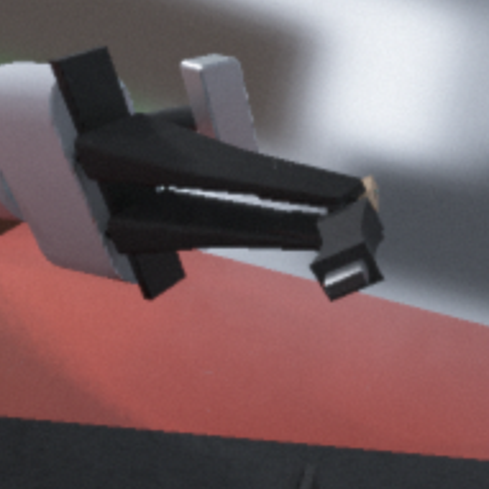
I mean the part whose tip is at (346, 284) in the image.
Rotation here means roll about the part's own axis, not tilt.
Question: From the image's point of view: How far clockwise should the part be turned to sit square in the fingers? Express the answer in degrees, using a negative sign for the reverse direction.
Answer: 19

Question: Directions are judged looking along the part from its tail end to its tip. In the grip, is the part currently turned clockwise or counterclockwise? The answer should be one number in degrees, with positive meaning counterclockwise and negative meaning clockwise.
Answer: -19

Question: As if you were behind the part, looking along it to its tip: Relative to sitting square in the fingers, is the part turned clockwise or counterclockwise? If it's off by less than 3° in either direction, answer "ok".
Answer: clockwise
